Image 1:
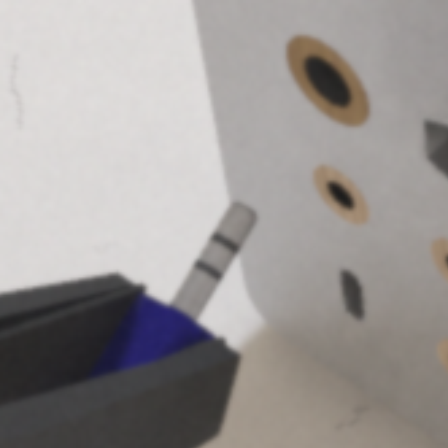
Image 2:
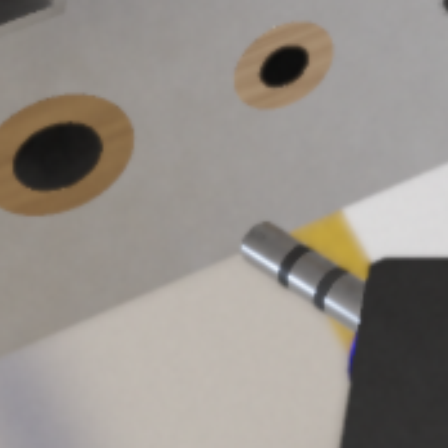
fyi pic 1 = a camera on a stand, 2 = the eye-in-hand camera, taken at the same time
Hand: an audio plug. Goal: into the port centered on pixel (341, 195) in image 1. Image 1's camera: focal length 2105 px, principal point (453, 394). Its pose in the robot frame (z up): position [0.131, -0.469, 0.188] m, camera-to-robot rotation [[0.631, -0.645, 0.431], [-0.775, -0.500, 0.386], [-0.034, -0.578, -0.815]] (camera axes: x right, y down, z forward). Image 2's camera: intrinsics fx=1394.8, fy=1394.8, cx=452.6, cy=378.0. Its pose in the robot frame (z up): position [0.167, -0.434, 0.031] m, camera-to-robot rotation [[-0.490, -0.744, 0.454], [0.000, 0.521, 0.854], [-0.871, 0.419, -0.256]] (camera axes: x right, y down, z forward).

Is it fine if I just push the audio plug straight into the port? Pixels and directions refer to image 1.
No. Swing the audio plug's rear end 16° toward the top of the picture and 15° to the near side, pivoting on its tip. Move the audio plug 6 mm toward the bottom of the picture and 7 mm to the far side. Then guide it straight in.
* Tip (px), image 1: (246, 207)
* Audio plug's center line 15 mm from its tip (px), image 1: (175, 325)
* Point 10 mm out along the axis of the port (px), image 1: (282, 248)
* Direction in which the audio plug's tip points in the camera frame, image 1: [0.49, -0.86, 0.15]
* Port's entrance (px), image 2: (284, 66)
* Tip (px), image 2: (253, 239)
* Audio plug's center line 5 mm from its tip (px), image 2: (303, 271)
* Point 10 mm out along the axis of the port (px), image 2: (342, 152)
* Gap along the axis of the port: 13 mm
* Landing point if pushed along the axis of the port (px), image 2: (181, 121)
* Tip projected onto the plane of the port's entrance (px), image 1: (325, 136)
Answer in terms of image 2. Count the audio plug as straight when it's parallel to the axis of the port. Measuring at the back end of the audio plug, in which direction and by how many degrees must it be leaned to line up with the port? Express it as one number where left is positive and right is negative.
+22°
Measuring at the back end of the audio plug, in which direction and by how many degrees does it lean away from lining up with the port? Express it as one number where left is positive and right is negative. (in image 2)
-22°
